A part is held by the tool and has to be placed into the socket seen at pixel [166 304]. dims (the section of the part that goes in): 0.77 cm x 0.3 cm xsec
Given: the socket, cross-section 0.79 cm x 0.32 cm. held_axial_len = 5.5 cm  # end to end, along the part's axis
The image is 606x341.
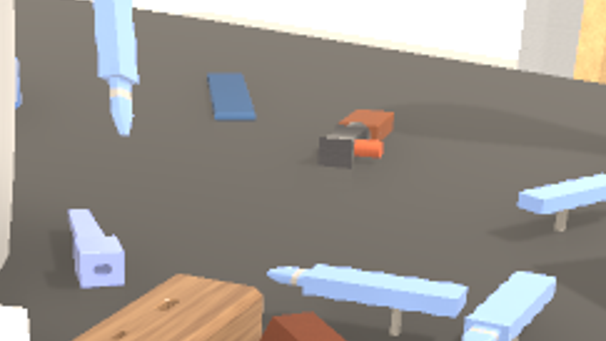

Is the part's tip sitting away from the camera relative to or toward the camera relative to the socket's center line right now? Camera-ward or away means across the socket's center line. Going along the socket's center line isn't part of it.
Away
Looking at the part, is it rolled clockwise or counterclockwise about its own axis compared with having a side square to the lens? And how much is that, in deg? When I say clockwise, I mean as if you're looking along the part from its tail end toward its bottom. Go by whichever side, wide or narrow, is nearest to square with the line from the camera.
Hard to tell from this view: probably between 46° clockwise and 10° clockwise. A closer look or another angle would help.
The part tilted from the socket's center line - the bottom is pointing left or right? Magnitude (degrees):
Right, 3°
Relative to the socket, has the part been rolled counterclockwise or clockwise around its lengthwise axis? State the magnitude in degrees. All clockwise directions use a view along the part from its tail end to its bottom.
Can't tell exactly from this view: somewhere between 12° clockwise and 24° counterclockwise. A closer look or another angle would help.
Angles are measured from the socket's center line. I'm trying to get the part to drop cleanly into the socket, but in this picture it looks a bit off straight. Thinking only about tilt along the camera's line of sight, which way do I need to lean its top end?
Toward the camera
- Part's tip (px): (124, 134)
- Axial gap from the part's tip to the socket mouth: 38.6 mm
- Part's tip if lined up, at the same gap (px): (163, 144)
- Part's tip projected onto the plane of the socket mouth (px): (129, 291)
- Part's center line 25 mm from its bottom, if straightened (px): (120, 21)
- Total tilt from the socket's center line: 23°
